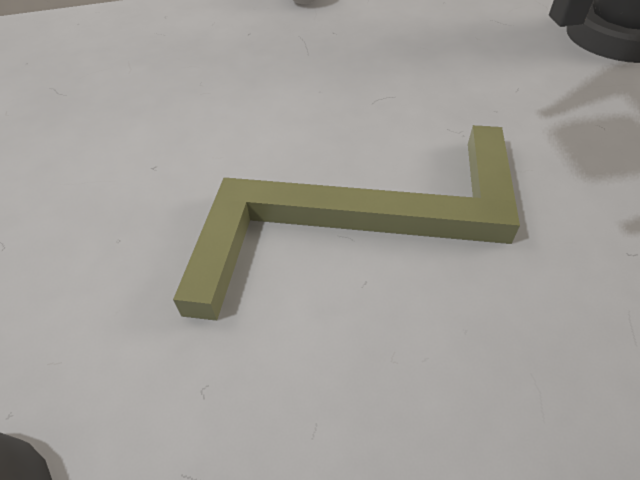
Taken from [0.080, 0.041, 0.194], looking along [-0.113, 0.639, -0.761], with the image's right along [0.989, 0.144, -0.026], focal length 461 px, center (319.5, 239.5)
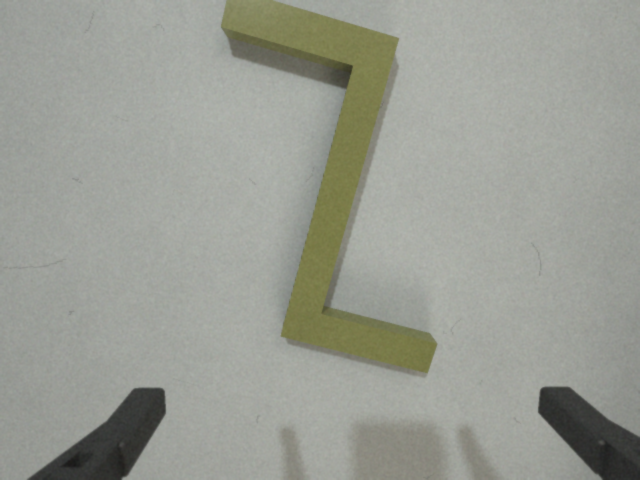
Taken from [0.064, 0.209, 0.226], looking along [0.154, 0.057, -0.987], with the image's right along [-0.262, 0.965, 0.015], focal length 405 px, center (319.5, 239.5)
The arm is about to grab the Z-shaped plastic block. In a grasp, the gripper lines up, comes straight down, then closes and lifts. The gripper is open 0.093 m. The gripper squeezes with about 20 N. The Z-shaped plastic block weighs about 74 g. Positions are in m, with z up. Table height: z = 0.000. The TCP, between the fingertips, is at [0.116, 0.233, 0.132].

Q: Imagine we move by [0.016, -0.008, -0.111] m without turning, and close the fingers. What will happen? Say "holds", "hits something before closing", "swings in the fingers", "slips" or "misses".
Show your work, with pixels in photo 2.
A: Open fingertips: [220, 306] and [397, 306]
Their height above the table: 0.021 m
Way in: clear.
Between the pads: nothing. They close 0.006 m short of it.
Answer: misses

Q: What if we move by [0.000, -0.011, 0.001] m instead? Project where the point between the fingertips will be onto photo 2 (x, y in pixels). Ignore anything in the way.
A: [311, 391]

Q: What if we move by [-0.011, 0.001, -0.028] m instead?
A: [356, 321]

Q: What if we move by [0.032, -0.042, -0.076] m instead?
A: [226, 347]

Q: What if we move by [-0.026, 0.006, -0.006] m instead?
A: [400, 302]
